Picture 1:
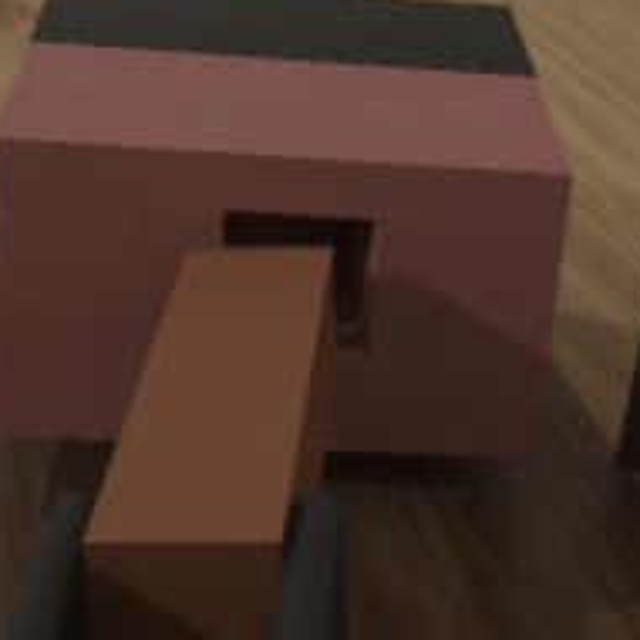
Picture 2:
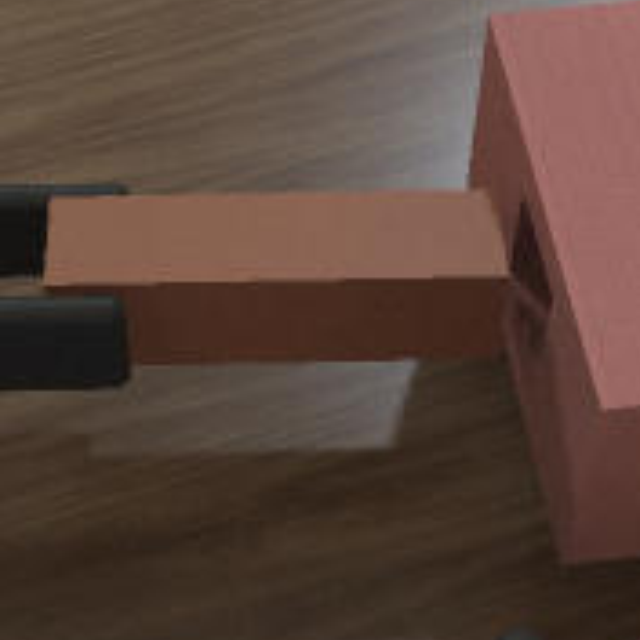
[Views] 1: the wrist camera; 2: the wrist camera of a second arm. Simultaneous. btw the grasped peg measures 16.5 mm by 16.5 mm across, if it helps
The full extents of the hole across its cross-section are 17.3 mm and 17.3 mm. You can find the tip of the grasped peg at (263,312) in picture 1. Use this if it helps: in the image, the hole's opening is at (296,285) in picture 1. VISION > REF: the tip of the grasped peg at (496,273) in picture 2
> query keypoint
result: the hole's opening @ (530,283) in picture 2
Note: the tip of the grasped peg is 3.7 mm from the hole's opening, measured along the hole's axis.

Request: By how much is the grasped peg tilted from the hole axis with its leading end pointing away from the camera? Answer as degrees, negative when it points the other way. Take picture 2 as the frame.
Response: -3

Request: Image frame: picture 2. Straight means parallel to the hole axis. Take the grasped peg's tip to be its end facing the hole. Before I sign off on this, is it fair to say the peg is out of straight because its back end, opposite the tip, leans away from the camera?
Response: Yes

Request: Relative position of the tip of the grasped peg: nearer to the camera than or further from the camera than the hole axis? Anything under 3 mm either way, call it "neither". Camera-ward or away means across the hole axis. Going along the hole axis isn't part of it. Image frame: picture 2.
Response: Further

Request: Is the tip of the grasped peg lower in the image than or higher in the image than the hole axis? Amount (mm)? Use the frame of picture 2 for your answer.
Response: Higher, 1.8 mm

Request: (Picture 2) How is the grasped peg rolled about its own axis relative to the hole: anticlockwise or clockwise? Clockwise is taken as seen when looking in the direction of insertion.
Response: Anticlockwise

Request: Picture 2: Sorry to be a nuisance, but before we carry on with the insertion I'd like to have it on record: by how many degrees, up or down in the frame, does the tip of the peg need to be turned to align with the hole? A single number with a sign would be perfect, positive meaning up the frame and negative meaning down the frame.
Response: +5°

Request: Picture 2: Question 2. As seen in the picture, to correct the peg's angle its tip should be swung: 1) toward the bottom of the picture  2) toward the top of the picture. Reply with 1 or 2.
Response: 2

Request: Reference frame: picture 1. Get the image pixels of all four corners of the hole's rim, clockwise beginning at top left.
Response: (226,213), (376,222), (363,354), (217,347)

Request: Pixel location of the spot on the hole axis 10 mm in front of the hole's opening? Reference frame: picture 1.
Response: (297,324)

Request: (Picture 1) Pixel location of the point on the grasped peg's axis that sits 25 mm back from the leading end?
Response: (237,419)

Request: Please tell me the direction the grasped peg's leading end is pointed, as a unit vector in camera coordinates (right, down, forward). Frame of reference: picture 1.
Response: [0.00, -0.33, 0.94]

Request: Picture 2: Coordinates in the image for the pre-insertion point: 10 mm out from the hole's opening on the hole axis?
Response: (456,291)

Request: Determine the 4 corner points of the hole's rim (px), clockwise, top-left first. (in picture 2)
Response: (523,193), (552,296), (536,372), (510,272)

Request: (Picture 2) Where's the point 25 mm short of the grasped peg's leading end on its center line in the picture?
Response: (313,277)

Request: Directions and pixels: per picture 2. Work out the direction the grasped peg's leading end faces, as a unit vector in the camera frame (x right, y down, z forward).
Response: [1.00, -0.02, 0.02]

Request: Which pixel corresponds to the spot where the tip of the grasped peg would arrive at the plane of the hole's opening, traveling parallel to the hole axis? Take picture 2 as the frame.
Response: (522,270)

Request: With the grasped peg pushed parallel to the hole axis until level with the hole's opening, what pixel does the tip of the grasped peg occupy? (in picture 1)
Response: (263,298)

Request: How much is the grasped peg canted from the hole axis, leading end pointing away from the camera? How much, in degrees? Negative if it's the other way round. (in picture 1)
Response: +1
